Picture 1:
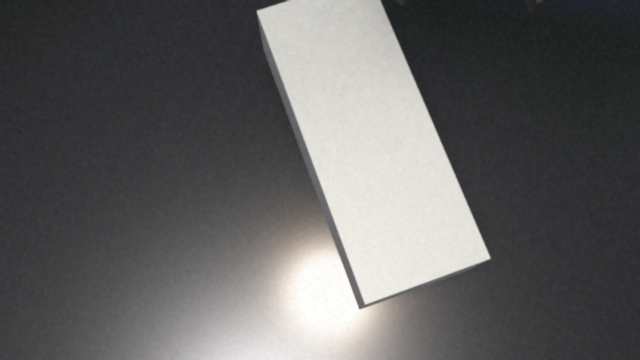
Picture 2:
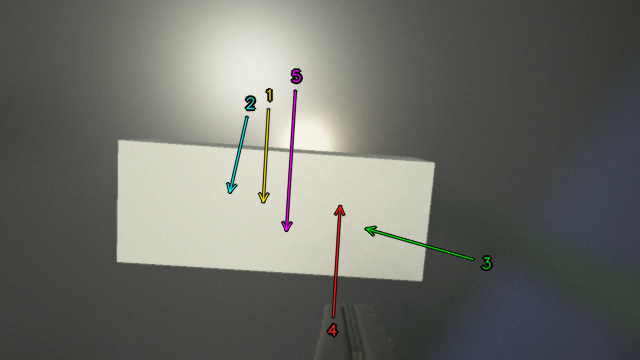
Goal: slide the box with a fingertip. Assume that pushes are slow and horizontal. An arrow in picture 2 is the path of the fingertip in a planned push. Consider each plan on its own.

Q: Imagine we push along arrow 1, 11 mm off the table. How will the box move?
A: It slides, and turns counterclockwise by about 10° (seen from above).

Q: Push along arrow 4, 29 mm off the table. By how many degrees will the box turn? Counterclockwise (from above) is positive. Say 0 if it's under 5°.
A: 24

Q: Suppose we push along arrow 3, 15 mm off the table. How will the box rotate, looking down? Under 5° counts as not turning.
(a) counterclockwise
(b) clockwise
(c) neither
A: c
